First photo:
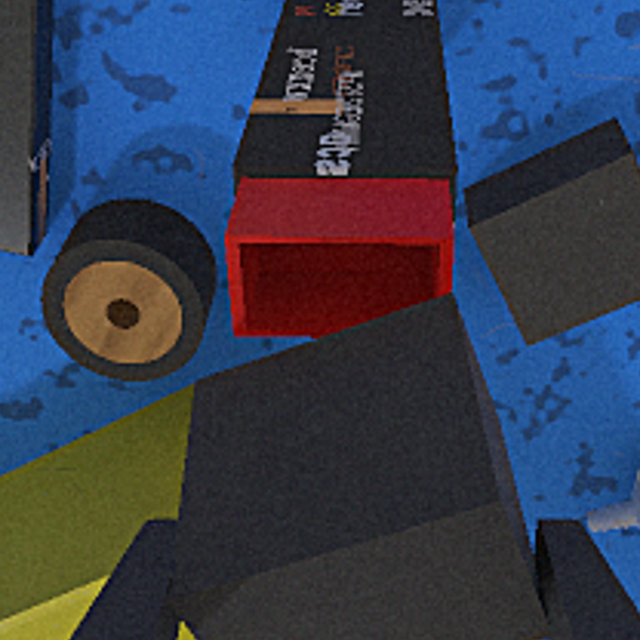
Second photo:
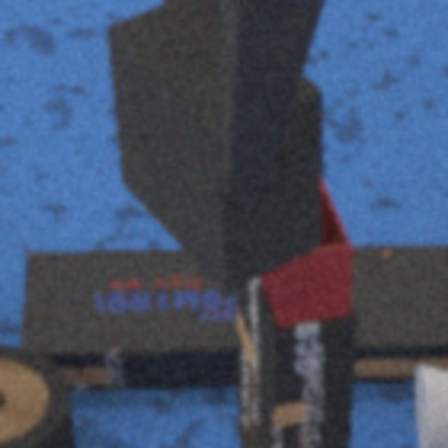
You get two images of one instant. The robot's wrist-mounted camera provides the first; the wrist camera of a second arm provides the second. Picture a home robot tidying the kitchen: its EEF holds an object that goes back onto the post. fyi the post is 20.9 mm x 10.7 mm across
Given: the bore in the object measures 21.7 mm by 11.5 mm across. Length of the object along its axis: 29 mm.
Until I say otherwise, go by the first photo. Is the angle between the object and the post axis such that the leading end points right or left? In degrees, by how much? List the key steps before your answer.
Leading end at (350, 398)
20 mm back along its center line: (360, 539)
If it were straight, that would be at (343, 533)
The difference has a component of 18.1 px right
At about 11.81 px/mm, that's 18.1 / 11.81 = 1.5 mm
Its tail end leans asin(1.5 / 20) = 4° that way, so its leading end points left
So: 4° left

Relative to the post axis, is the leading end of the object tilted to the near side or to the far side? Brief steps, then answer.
Leading end at (350, 398)
20 mm back along its center line: (360, 539)
If it were straight, that would be at (343, 533)
The difference has a component of 5.1 px to the far side
At about 8.71 px/mm, that's 5.1 / 8.71 = 0.6 mm
Its tail end leans asin(0.6 / 20) = 2° that way, so its leading end points to the near side
So: Near side

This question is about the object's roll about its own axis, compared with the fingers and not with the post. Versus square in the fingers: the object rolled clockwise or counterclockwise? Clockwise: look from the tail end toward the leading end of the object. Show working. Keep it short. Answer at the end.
Across its leading end, its midline runs from (230, 437) to (476, 356)
Square in the fingers, that would run from (218, 402) to (481, 394)
So it's rolled about 20° counterclockwise
So: Counterclockwise

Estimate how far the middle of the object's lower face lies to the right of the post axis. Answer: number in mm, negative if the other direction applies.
+1.8

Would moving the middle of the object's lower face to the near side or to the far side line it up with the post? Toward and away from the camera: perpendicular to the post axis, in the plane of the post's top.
Near side

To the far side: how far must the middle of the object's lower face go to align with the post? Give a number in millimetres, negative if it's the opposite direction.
-11.5

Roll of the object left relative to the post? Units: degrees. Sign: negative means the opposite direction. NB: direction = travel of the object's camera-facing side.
+20
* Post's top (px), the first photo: (340, 289)
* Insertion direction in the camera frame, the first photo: [0.02, -0.61, 0.79]
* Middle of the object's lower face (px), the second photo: (220, 216)
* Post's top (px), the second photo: (297, 206)
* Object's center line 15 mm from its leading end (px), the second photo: (217, 138)
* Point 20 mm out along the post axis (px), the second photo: (299, 94)
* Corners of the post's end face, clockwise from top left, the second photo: (243, 167), (313, 156), (353, 247), (280, 259)
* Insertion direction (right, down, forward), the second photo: [-0.08, 0.68, 0.73]
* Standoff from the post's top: 1.3 mm
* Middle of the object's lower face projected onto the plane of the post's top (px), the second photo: (220, 223)
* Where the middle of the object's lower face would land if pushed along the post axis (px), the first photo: (351, 390)

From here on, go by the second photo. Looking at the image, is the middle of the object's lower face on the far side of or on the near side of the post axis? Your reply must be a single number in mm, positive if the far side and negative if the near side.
-3.8

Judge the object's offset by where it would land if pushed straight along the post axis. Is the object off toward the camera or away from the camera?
toward the camera
